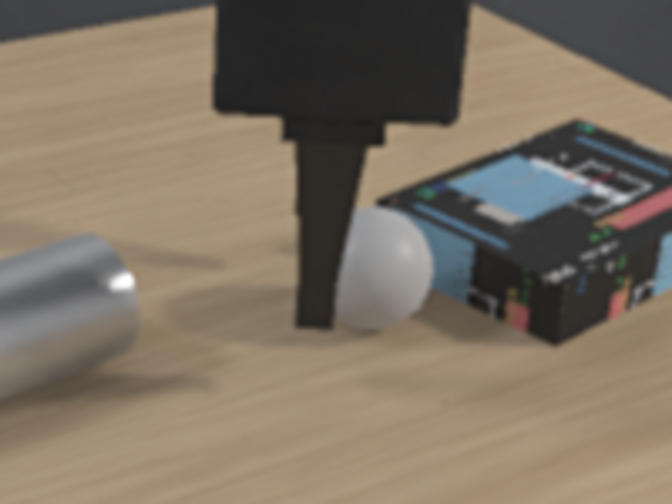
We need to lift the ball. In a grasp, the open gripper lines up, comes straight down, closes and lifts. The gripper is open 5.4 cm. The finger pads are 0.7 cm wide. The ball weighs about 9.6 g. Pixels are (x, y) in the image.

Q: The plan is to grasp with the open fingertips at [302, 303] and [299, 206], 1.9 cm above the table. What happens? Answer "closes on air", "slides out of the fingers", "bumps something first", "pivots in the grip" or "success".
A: slides out of the fingers
